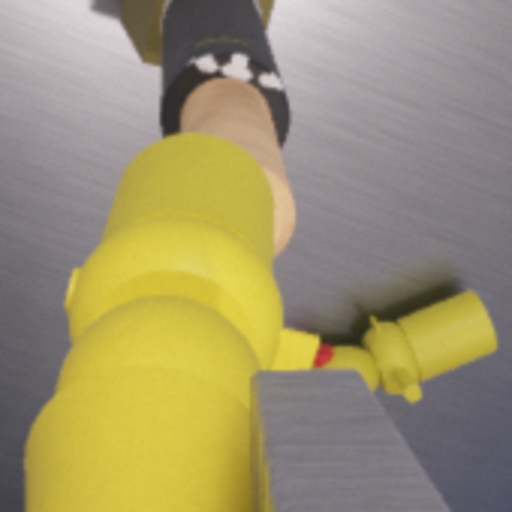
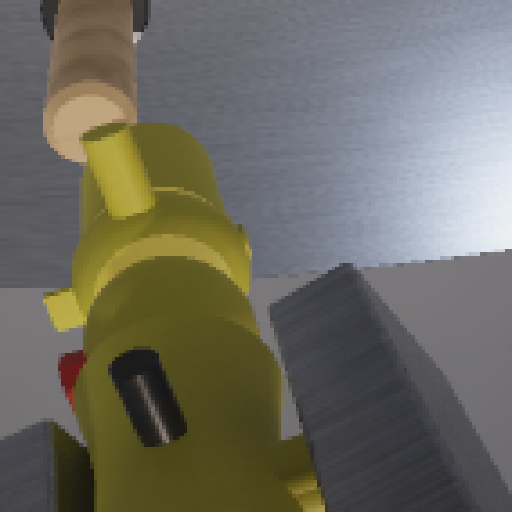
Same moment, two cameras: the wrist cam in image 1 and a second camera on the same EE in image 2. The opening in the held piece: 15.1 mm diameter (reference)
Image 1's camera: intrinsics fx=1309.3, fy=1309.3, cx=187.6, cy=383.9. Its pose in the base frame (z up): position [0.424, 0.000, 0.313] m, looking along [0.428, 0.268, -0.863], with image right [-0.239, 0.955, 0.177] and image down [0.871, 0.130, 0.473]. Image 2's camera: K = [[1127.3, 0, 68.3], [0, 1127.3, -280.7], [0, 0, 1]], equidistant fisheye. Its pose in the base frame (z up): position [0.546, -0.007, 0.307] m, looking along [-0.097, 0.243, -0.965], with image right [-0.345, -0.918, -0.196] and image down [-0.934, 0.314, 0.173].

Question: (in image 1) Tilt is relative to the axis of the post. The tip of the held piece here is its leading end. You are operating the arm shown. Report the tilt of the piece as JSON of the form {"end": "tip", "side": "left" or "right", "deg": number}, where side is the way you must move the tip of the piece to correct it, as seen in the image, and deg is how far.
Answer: {"end": "tip", "side": "left", "deg": 5}
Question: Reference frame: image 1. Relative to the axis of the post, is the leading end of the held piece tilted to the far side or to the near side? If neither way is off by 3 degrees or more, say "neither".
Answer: Near side
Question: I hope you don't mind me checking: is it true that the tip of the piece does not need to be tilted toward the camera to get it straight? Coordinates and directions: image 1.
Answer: Yes
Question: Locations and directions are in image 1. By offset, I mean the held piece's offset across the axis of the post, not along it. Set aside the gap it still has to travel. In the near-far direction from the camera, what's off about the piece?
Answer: It's too near the camera.
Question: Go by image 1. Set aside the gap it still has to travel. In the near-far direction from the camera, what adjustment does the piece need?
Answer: Move it farther from the camera.
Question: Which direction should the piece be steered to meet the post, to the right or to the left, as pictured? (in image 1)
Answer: It should be steered to the right.
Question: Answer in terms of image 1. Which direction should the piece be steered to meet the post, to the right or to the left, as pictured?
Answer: It should be steered to the right.
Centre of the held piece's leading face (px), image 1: (194, 208)
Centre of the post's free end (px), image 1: (239, 221)
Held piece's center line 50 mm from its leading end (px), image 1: (153, 455)
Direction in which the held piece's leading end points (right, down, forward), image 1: [0.07, -0.51, 0.86]
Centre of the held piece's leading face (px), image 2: (147, 181)
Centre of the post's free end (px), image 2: (90, 128)
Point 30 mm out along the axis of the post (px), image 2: (85, 238)
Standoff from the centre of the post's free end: 13 mm
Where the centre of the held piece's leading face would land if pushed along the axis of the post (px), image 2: (145, 138)
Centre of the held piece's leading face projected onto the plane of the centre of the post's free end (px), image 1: (193, 175)
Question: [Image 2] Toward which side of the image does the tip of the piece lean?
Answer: Left
